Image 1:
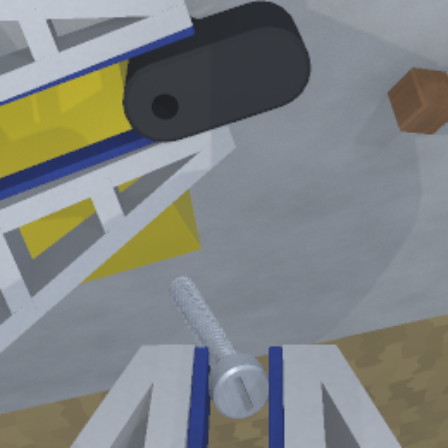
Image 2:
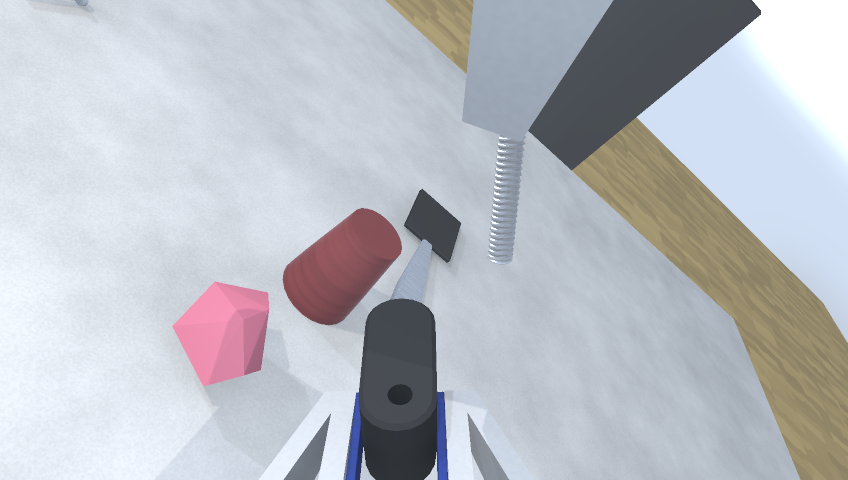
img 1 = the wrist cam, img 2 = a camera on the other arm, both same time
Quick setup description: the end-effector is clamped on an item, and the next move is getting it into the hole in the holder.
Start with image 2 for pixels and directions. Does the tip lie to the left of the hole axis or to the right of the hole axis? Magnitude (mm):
Right, 12.3 mm
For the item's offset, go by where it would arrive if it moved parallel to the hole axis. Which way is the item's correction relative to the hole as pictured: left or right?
Left
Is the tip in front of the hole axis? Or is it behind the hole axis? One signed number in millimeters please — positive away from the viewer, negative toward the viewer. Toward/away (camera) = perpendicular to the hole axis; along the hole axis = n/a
-1.5
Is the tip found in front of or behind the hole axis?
In front
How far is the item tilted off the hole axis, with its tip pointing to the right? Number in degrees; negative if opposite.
-2
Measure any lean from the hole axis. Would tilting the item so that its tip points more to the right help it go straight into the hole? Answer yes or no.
yes
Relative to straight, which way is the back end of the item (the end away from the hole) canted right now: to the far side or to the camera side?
Far side
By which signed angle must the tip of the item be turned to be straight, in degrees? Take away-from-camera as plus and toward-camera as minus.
+14°
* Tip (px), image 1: [181, 287]
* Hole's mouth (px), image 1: [165, 106]
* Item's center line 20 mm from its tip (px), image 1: [233, 376]
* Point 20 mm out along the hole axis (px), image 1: [163, 162]
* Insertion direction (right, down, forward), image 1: [-0.05, -0.32, 0.95]
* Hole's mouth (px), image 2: [400, 394]
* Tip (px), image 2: [499, 259]
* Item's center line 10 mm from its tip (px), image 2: [507, 176]
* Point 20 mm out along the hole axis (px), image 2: [395, 295]
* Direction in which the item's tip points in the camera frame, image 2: [-0.04, 0.91, 0.41]
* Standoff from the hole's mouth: 27.8 mm
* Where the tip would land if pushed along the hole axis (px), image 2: [485, 406]
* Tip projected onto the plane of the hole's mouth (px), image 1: [180, 190]
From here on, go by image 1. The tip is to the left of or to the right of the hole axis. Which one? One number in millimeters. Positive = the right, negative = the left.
+2.2
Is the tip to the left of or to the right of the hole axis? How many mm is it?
Right, 2.2 mm
